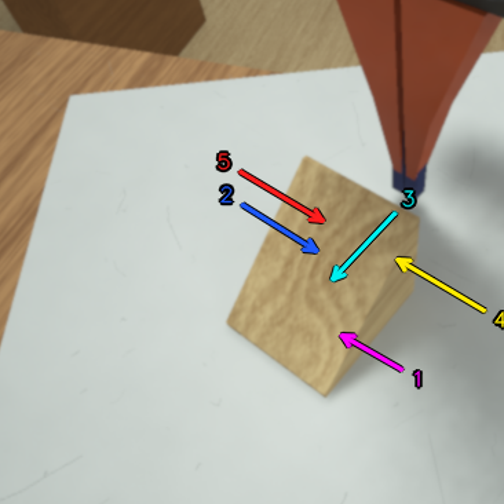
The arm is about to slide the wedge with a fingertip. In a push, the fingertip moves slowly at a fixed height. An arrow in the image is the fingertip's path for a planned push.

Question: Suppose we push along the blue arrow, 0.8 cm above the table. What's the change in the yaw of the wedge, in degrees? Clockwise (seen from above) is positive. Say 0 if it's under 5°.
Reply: 10

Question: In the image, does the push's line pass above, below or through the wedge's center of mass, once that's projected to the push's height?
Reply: Above it

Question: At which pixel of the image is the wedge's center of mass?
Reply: [332, 271]

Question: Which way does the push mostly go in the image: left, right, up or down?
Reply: right

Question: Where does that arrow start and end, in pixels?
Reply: From [242, 205] to [316, 250]
